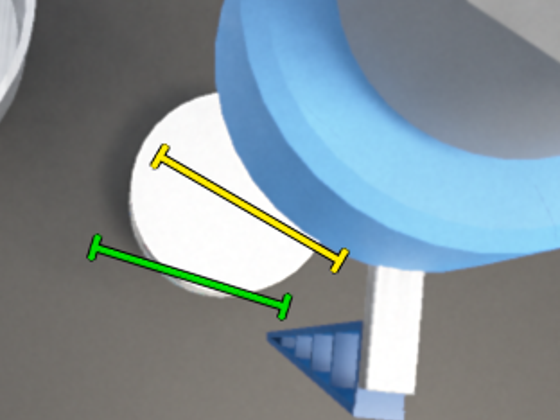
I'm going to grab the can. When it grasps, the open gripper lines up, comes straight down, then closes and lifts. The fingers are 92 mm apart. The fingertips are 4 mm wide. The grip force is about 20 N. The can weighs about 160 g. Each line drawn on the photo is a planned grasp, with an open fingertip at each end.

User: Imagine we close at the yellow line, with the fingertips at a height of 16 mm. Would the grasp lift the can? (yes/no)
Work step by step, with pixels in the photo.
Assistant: Open fingertips: [159, 156] and [339, 260]
Way in: a finger hits the can at [159, 139].
Answer: no
